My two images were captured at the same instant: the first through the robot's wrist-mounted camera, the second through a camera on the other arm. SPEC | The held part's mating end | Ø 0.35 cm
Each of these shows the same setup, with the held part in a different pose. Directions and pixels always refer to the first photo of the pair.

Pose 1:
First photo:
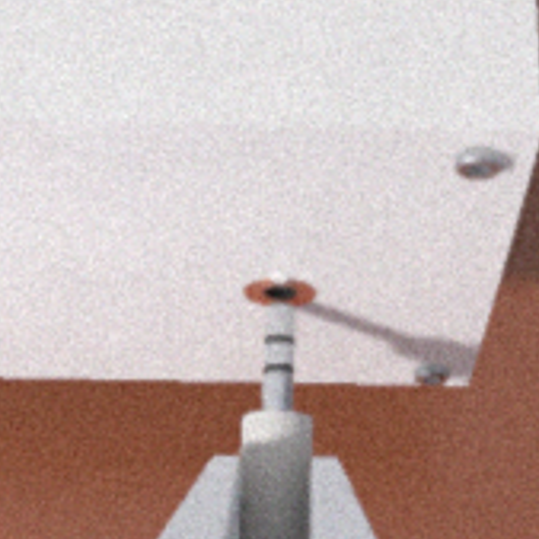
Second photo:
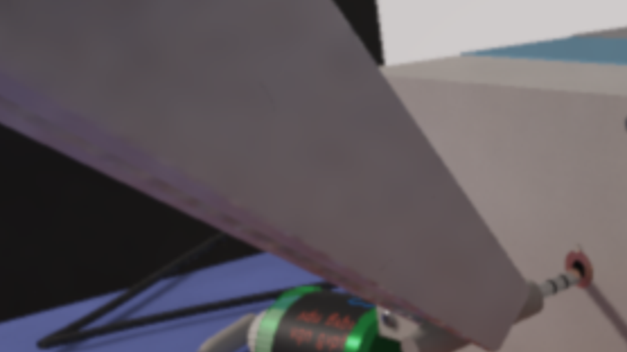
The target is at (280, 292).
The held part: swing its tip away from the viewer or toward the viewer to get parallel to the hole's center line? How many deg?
3.5° away

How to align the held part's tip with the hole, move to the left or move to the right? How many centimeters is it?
0.0 cm
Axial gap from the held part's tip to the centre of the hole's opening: 0.1 cm

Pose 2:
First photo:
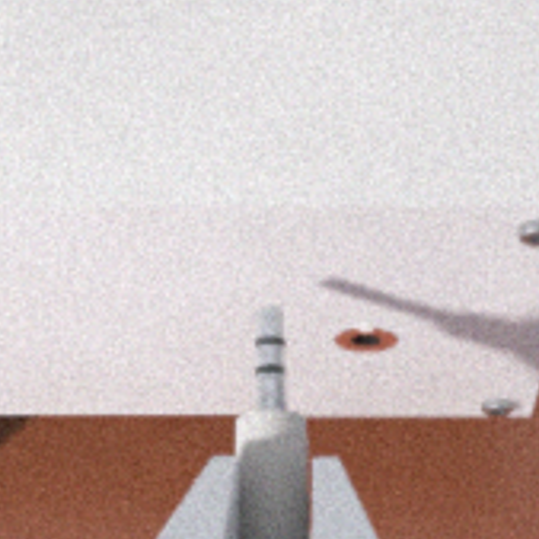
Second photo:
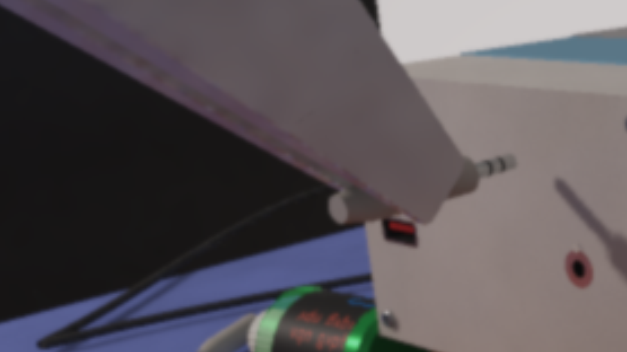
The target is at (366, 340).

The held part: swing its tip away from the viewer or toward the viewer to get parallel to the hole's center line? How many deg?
0.7° away

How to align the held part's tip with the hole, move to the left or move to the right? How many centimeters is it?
1.2 cm right
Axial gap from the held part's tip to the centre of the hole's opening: 0.6 cm
